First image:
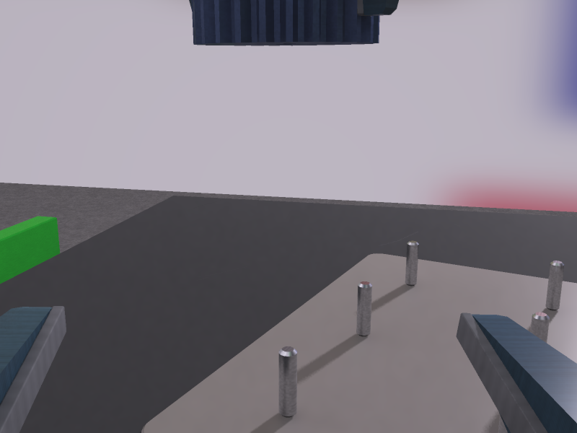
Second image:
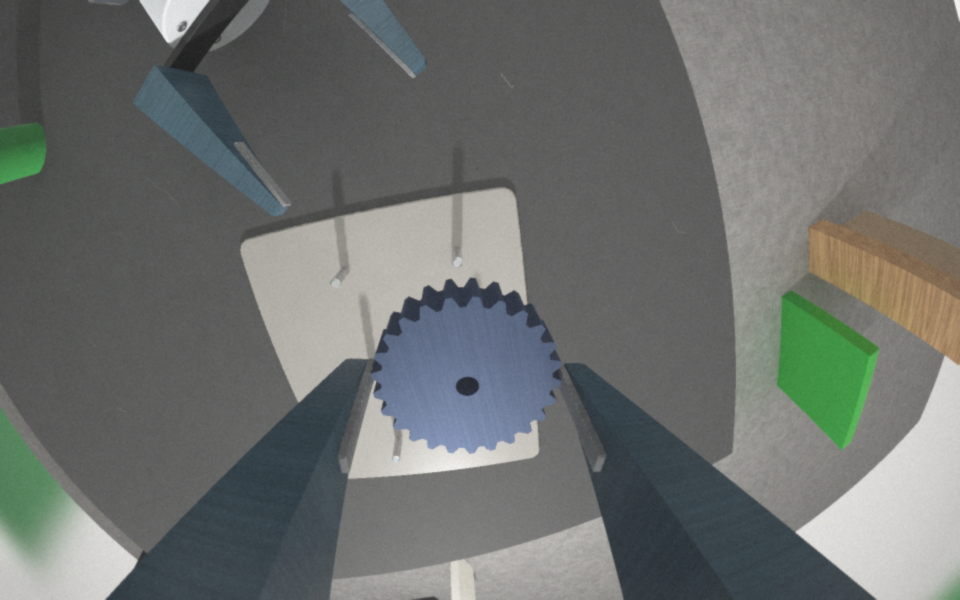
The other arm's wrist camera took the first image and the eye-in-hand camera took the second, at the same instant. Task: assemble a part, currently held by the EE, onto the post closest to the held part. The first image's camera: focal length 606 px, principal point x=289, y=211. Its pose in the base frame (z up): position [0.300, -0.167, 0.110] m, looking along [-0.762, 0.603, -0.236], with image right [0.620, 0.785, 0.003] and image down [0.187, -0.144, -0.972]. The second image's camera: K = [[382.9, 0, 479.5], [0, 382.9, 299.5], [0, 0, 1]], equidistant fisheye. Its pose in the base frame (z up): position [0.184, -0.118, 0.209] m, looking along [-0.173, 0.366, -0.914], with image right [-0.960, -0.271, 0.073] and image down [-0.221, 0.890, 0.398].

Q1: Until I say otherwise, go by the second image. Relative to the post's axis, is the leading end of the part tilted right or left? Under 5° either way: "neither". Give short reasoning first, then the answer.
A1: Leading end at x=465, y=359
10 mm back along its center line: x=466, y=379
If it were straight, that would be at x=466, y=379
The difference has a component of 0.1 px right
At about 3.76 px/mm, that's 0.1 / 3.76 = 0.0 mm
Its rear end leans asin(0.0 / 10) = 0° that way
Answer: neither
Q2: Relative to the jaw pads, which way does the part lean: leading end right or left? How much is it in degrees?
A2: 0°
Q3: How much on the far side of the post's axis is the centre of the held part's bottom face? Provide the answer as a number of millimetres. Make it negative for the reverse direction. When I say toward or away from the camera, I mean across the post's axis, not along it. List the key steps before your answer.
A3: The second image: leading end at x=465, y=359, post at x=457, y=263
The first image: leading end at x=286, y=44, post at x=287, y=349
Let g be the gap along the axis, d the offset away from the second image's camera, and s the offset to the right in the second image
s ≈ 0.7 mm
In the second image it looks 27.7 mm out along the axis: 0.31 g + 0.95 d - 0.01 s = 27.7
In the first image it looks 80.9 mm out along the axis: 0.9 g + 0.37 d + 0.25 s = 80.9
Solving: g = 89.7 mm, d = -0.1 mm
Answer: -0.1
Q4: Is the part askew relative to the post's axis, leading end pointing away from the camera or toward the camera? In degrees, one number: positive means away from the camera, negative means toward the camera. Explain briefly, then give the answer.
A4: If it were straight, the part would be seen about 32° from end-on
It's seen about 32° from end-on
Its rear end leans 32 - 32 = 0°
Answer: 0
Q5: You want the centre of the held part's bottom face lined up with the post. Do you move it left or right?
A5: left
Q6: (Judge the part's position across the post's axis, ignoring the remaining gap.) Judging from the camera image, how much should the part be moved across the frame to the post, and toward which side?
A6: 0.7 mm toward the left
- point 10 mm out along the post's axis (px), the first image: x=288, y=318
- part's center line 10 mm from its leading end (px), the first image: x=286, y=5
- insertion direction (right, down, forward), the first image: [0.00, 0.97, 0.24]
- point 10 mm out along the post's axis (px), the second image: x=457, y=269
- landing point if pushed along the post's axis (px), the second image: x=458, y=262
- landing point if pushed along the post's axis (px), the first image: x=285, y=348
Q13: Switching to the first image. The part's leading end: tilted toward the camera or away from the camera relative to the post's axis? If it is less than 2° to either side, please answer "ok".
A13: ok
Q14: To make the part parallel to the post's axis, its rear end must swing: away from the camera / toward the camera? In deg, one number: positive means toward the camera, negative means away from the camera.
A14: -1
